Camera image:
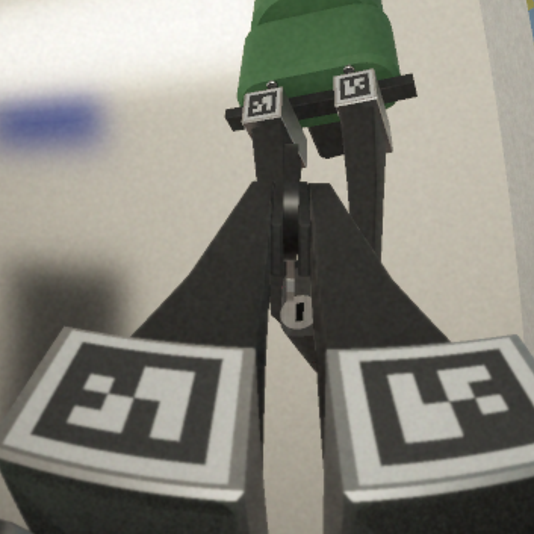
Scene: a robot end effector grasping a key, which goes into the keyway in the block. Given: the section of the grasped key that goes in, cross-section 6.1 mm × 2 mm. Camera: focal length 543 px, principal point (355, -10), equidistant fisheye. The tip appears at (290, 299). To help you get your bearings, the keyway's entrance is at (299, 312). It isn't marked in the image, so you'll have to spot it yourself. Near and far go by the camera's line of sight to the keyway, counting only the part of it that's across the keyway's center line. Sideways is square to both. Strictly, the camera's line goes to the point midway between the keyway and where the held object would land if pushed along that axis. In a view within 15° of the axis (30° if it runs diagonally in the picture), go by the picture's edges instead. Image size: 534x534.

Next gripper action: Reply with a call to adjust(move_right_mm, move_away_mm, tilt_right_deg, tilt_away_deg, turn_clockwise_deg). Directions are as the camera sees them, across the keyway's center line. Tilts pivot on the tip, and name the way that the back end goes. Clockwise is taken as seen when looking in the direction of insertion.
adjust(0.2, 1.8, -15, 10, 3)

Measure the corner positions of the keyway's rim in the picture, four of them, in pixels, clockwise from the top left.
(296, 303), (304, 302), (303, 320), (295, 321)

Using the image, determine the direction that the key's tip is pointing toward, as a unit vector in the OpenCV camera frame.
[-0.09, 0.88, 0.46]

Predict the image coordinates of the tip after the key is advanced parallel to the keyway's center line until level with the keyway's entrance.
(301, 316)

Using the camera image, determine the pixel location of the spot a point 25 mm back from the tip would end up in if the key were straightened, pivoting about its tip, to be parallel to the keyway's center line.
(259, 251)

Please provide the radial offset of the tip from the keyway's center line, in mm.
1.8
